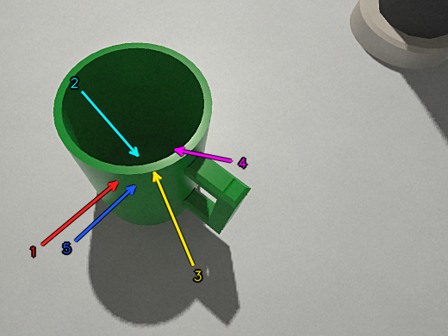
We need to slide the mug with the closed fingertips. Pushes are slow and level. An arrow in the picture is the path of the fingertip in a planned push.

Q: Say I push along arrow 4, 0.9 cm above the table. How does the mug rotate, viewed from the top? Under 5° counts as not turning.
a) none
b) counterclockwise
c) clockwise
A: b
